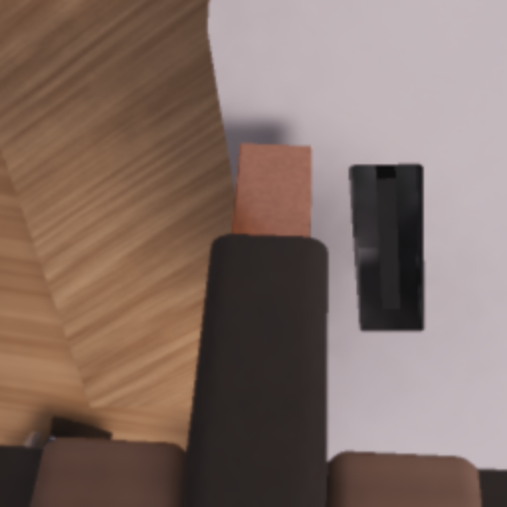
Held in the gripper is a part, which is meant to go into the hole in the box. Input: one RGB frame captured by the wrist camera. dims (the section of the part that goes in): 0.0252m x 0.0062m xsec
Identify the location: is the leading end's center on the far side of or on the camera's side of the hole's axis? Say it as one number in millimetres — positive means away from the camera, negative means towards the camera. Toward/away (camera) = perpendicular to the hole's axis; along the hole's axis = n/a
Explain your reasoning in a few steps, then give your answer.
Leading end at (277, 237), hole at (389, 254)
Gap along the axis ≈ 3.8 mm
Pushed straight in, it lands at (279, 205)
Its miss has a component of 46.3 px towards the camera
Scale that way ≈ 6.69 px/mm
Offset = 46.3 / 6.69 = 6.9 mm
=> -6.9
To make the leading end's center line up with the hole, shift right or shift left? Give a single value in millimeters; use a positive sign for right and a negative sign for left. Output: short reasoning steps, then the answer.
Leading end at (277, 237), hole at (389, 254)
Gap along the axis ≈ 3.8 mm
Pushed straight in, it lands at (279, 205)
Its miss has a component of 109.8 px left
Scale that way ≈ 10.29 px/mm
Offset = 109.8 / 10.29 = 10.7 mm
=> 10.7
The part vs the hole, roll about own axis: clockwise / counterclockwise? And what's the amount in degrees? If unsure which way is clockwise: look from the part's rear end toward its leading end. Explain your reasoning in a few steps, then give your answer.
Across its leading end, its midline runs from (244, 236) to (310, 238)
Matched to the hole, that would run from (244, 238) to (310, 237)
So it's rolled about 5° clockwise
=> clockwise, 5°
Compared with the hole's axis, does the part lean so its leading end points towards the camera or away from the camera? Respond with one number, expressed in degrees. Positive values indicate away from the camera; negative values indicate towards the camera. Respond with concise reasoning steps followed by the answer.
If it were straight, the part would be seen about 52° from end-on
It's seen about 52° from end-on
Its rear end leans 52 - 52 = 0°
=> 0
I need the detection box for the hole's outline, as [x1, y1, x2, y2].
[348, 163, 424, 332]
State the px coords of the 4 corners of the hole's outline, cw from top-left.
(348, 164), (423, 163), (424, 331), (359, 332)
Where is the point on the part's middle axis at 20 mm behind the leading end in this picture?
(265, 448)
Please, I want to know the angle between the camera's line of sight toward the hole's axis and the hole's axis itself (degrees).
52°
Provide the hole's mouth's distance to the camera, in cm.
10.6 cm
